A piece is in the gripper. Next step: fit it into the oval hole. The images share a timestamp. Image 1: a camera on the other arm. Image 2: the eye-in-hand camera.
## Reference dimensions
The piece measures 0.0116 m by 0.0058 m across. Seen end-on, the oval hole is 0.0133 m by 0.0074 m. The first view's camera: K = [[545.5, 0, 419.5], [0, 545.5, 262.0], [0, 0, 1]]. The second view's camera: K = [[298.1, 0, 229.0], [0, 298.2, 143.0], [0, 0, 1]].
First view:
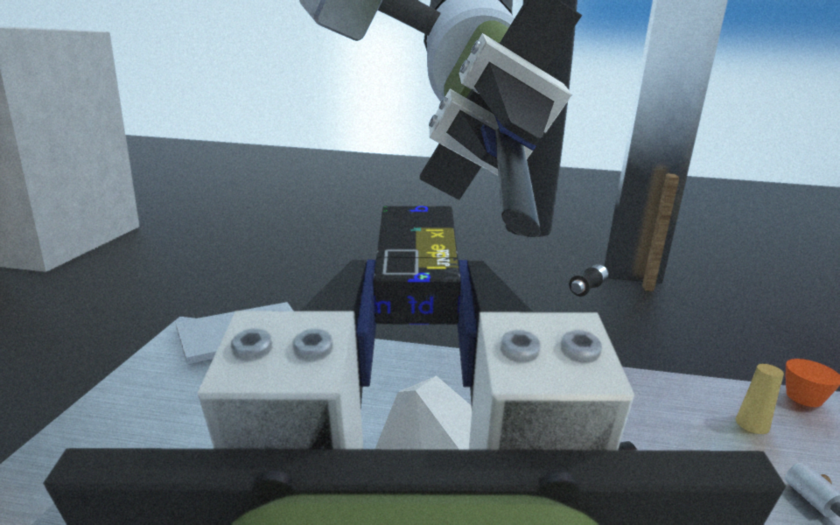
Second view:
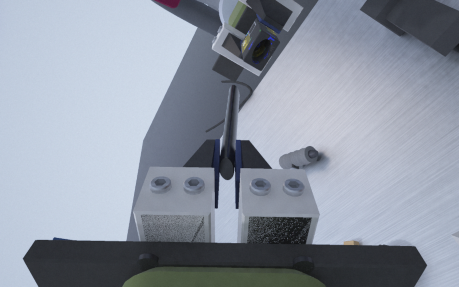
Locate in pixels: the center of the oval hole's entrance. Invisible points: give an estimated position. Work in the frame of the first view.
(417, 225)

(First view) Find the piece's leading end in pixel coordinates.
(521, 224)

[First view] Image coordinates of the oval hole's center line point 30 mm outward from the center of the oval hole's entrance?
(417, 177)

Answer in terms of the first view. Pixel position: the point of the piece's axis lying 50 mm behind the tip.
(511, 150)

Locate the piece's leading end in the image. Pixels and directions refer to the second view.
(234, 94)

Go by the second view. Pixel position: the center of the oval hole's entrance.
(261, 51)

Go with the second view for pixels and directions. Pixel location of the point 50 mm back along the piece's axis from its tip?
(228, 152)

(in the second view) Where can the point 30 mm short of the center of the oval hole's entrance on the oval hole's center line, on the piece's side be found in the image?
(267, 71)

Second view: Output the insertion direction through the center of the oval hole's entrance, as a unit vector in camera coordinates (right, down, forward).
[0.00, -0.53, 0.85]

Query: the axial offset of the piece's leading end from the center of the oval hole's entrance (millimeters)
0.5 mm

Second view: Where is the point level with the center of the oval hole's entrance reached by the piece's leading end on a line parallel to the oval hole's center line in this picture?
(234, 94)

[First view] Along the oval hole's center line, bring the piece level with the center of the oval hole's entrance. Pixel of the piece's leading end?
(521, 225)

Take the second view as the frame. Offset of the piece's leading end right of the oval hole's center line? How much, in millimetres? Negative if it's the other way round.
-17.0

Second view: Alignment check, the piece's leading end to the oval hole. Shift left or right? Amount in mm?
right, 17.0 mm

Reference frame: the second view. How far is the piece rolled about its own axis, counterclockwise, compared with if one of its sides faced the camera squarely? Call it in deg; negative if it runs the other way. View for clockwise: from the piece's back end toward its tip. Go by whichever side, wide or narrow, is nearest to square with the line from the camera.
+8

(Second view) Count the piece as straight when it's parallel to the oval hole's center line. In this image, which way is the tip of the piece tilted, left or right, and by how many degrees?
Right, 4 degrees

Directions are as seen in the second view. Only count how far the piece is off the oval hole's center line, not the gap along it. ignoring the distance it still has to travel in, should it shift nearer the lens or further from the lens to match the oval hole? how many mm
nearer the lens, 19.9 mm

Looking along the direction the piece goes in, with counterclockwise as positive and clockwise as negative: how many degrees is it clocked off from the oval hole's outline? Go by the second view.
33°

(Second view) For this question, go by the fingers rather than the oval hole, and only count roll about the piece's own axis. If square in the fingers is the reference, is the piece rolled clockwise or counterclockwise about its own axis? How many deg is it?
counterclockwise, 4 degrees

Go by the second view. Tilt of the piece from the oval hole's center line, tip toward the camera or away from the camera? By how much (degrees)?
toward, 3 degrees

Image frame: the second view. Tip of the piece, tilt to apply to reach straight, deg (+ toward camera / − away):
-3°
